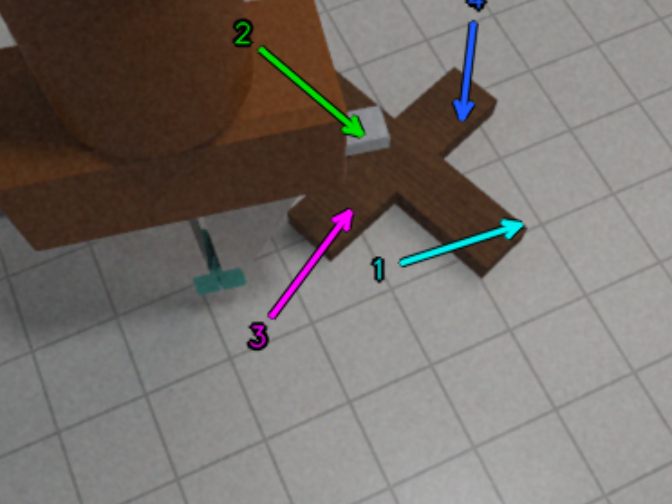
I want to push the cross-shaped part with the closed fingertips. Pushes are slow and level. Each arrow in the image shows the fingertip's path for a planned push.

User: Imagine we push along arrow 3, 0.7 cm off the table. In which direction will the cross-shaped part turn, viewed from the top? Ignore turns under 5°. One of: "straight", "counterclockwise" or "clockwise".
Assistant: straight
